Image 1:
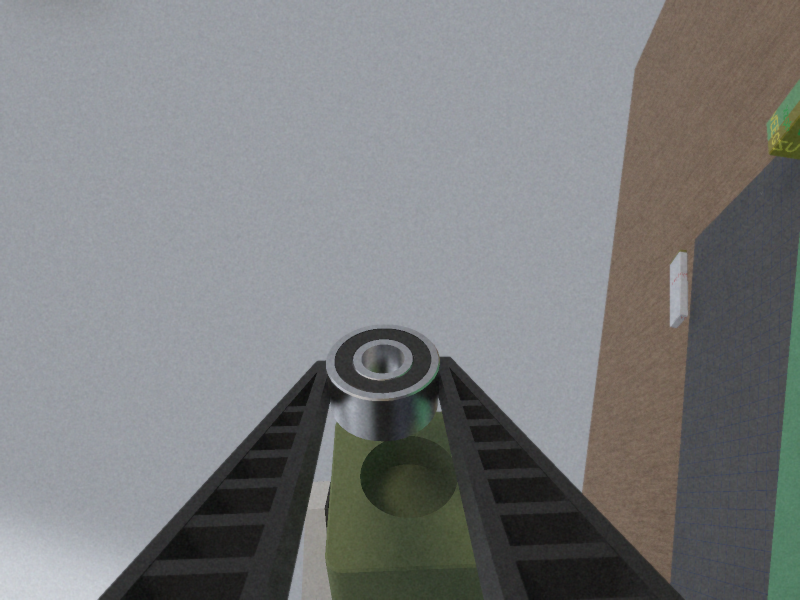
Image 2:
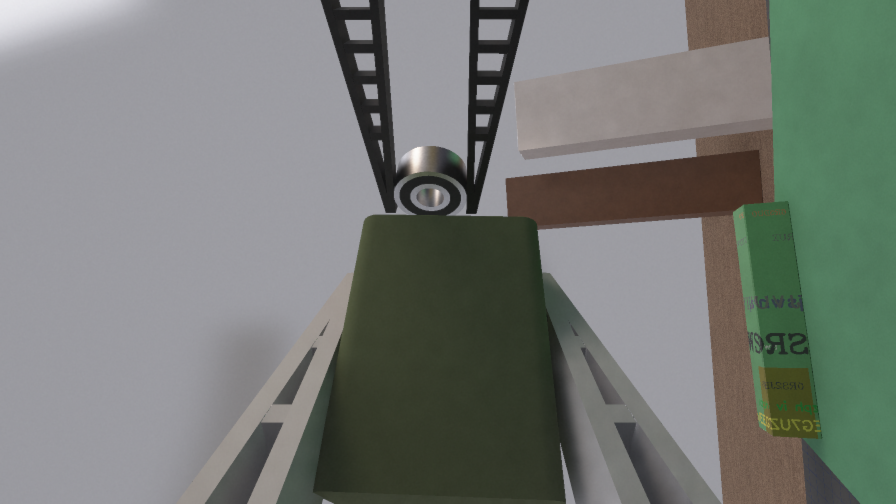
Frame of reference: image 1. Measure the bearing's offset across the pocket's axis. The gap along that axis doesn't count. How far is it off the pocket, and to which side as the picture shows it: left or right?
5 mm to the left
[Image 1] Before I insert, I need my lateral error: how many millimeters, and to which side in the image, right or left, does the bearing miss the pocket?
5 mm, left
